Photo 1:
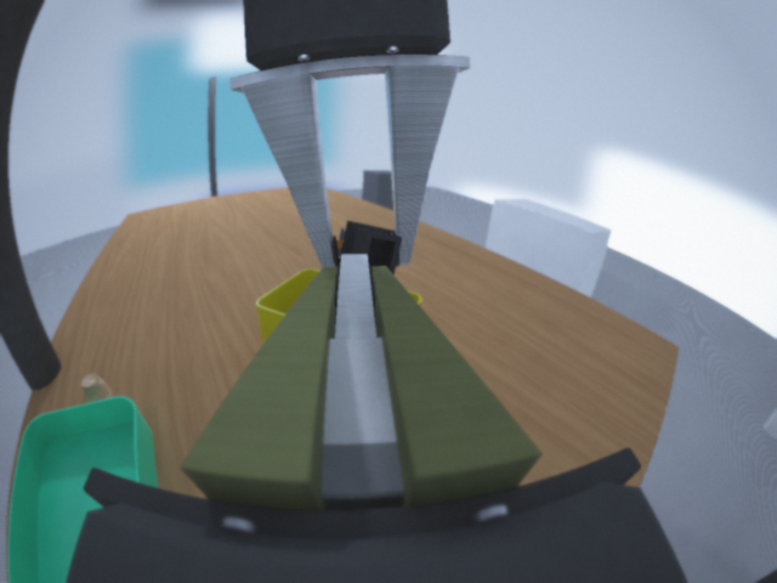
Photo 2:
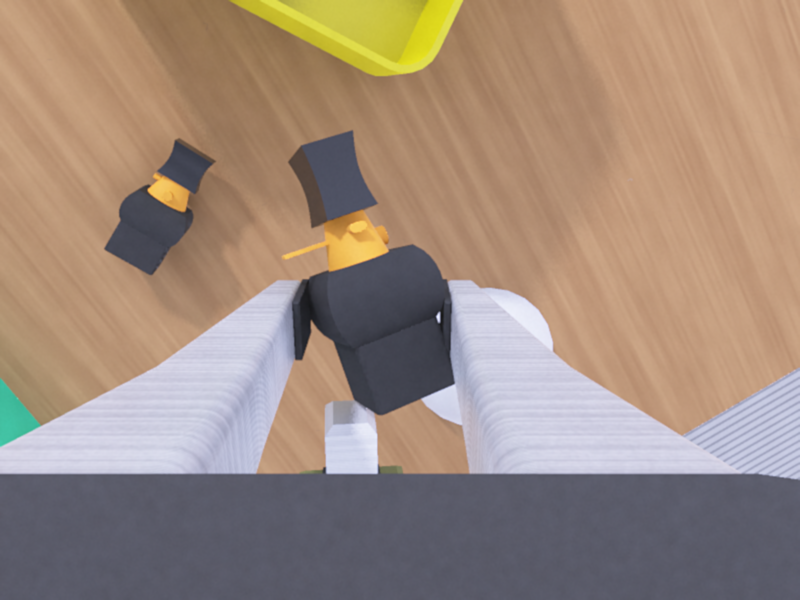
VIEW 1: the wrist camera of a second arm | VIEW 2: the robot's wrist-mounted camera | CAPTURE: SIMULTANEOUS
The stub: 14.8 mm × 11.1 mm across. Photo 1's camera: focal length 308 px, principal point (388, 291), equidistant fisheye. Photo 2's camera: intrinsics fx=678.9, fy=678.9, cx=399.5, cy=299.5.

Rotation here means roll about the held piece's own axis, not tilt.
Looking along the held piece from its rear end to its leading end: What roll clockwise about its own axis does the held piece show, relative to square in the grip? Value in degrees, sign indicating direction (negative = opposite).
-19
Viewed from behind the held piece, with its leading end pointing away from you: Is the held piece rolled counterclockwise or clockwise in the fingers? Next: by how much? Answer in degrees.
19° counterclockwise
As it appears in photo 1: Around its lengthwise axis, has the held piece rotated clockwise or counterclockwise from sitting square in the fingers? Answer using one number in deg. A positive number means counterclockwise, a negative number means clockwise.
-19
